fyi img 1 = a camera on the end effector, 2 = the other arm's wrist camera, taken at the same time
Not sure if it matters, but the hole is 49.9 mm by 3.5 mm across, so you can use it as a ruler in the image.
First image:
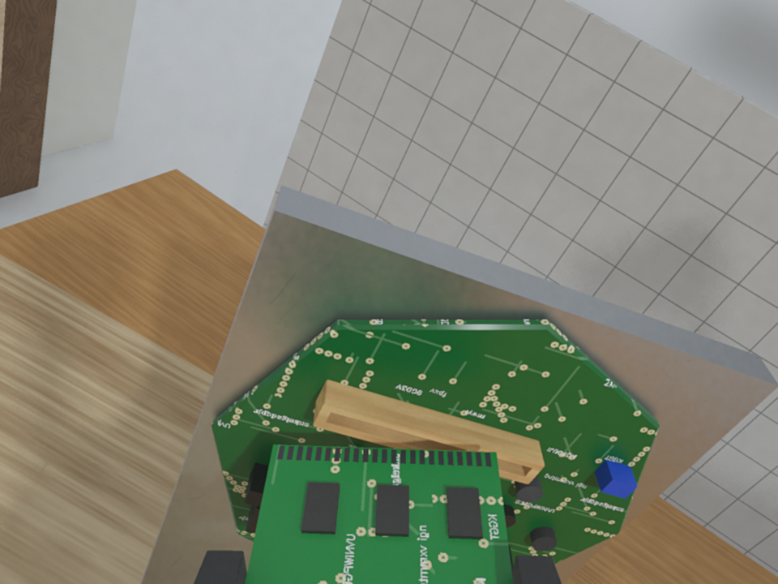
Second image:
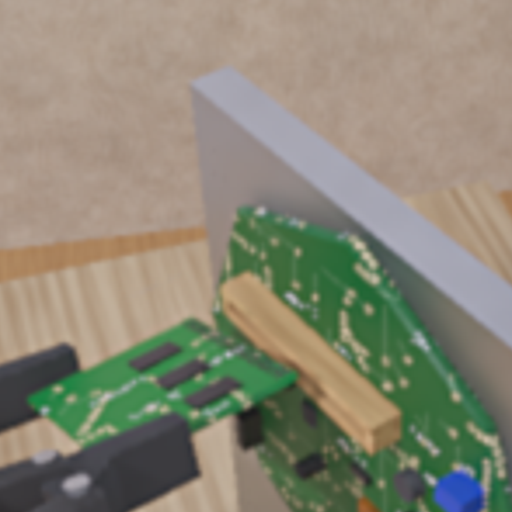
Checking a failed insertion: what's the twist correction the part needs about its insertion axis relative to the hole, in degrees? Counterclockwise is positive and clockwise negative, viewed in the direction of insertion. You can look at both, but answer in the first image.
-22°
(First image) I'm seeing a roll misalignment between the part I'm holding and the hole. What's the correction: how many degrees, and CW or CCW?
22° CW
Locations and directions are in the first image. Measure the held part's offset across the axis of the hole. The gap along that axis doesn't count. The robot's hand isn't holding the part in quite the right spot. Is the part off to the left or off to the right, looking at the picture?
It's off to the left.
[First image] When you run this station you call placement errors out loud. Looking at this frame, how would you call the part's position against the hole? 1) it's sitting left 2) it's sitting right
1
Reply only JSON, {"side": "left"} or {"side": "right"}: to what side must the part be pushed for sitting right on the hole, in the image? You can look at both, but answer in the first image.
{"side": "right"}
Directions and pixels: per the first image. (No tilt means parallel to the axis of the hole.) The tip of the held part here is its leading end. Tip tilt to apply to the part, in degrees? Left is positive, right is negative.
+2°
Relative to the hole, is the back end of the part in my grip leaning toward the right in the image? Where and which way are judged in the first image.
No
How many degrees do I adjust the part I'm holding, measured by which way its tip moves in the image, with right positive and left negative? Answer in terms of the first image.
-2°
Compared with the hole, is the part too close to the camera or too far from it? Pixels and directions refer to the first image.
Too close
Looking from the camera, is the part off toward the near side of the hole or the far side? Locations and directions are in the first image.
Near side
